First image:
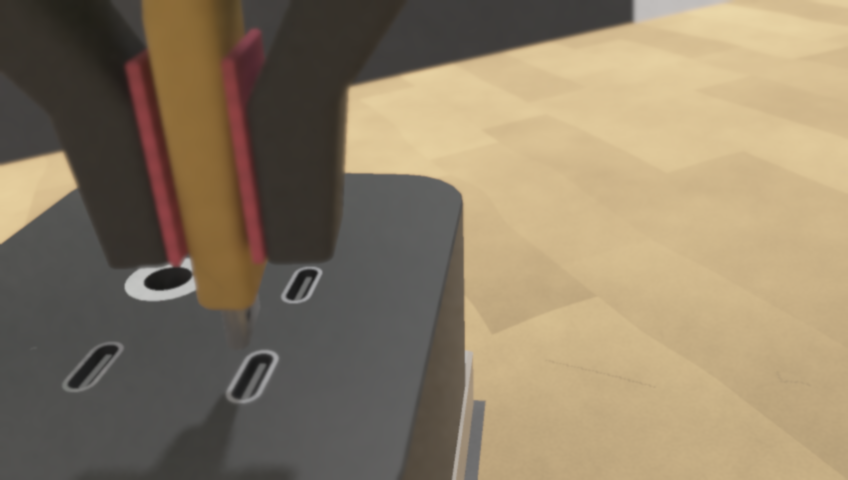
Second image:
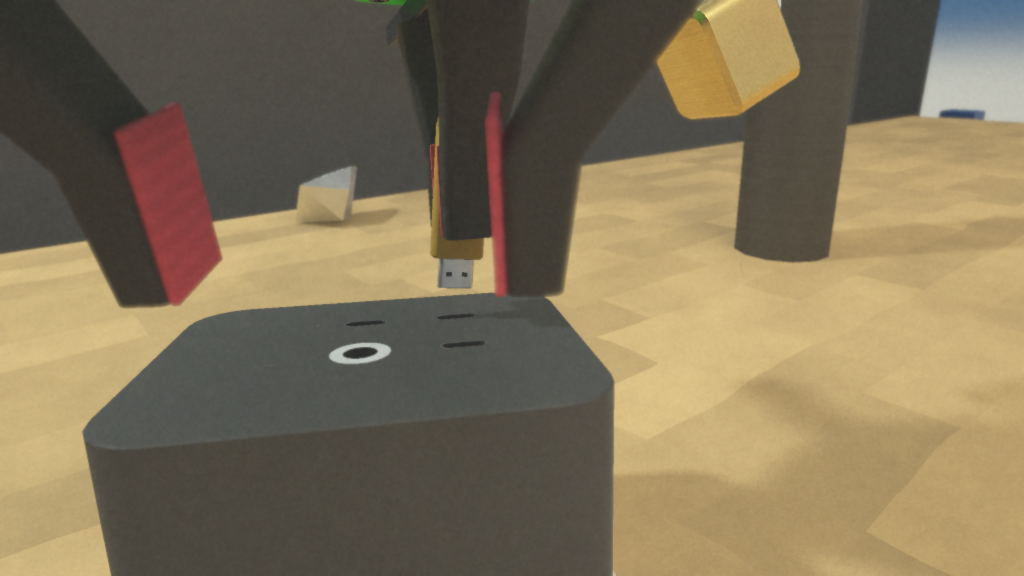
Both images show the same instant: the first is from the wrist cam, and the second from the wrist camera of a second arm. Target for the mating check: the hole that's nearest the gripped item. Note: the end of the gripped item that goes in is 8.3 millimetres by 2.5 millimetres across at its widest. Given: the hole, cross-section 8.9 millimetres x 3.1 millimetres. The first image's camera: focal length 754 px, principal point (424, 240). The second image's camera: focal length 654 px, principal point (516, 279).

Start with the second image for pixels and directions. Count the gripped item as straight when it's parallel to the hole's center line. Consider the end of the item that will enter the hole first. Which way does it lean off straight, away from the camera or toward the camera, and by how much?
Toward the camera, 4°
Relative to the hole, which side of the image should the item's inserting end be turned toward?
Right
